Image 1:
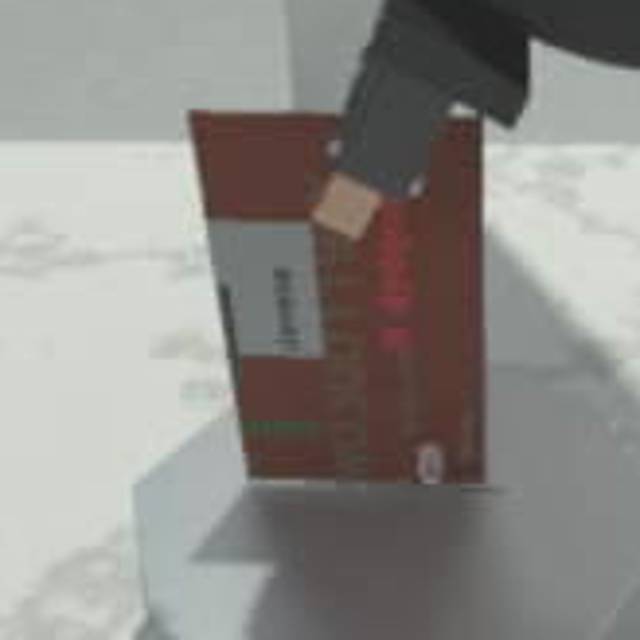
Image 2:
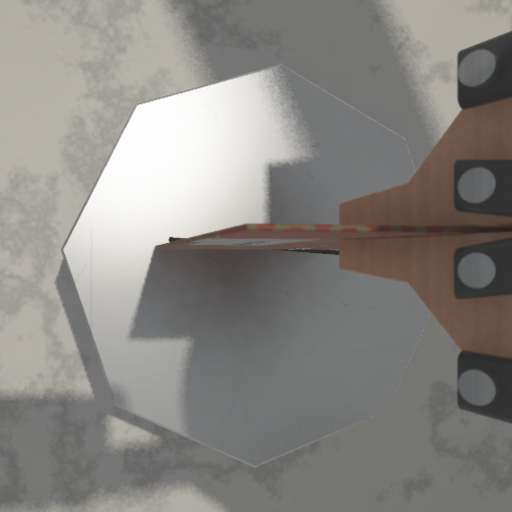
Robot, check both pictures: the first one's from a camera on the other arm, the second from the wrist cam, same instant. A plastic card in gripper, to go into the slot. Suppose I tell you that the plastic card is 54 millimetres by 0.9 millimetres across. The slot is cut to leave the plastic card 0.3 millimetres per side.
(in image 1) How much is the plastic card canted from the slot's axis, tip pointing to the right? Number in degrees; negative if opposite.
0.0
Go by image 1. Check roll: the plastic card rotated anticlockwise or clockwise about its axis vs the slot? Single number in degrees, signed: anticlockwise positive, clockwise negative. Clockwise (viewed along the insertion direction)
4.0
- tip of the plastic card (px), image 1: (366, 481)
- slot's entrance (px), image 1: (386, 484)
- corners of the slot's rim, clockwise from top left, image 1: (273, 475), (502, 489), (501, 493), (271, 478)
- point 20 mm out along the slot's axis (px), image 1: (381, 412)
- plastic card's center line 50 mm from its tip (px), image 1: (350, 287)
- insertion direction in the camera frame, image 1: [-0.02, 0.78, 0.63]
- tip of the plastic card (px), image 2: (244, 247)
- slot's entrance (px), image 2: (257, 246)
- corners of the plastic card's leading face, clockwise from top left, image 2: (159, 245), (324, 246), (324, 249), (159, 248)
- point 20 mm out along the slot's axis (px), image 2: (282, 243)
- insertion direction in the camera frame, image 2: [-0.19, 0.00, 0.98]
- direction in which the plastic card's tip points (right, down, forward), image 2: [-0.19, 0.00, 0.98]
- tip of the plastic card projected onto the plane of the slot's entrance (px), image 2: (243, 247)
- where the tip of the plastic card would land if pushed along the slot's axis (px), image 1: (367, 485)
